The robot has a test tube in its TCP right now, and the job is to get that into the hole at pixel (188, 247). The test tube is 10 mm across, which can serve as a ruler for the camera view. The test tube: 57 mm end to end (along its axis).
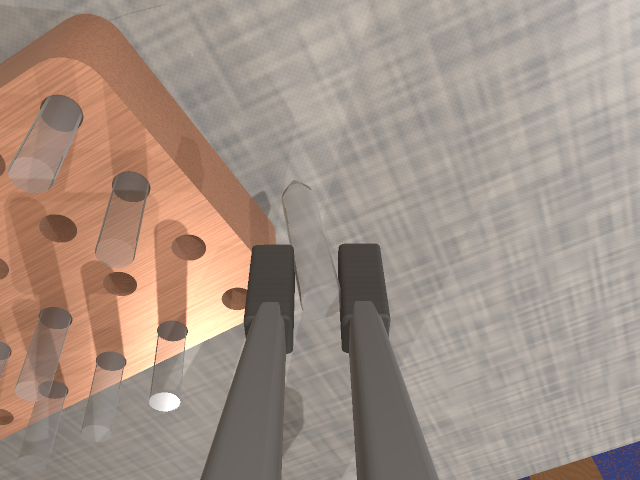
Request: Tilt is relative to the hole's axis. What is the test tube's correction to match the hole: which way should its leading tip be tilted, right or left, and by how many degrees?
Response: Right, 2 degrees
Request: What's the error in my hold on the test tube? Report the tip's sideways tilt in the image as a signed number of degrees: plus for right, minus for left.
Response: -2°
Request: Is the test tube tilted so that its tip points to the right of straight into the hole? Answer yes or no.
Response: no
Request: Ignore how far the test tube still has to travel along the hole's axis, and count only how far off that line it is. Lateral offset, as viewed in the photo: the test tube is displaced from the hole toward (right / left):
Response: Right
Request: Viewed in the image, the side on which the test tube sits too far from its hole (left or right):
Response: Right
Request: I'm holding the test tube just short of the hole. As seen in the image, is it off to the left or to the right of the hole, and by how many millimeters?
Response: To the right, 33.8 mm
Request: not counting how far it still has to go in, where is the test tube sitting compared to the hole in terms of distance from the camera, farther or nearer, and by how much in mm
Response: nearer, 25.4 mm
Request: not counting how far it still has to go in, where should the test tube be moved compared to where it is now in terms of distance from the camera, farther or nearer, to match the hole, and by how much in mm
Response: farther, 25.4 mm
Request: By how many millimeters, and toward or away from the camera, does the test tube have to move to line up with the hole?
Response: 25.4 mm away from the camera.
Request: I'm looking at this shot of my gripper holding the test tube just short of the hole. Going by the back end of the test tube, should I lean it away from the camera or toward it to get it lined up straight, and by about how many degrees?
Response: Away from the camera, 4°
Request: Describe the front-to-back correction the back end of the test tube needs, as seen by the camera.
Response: Leaning away from the camera
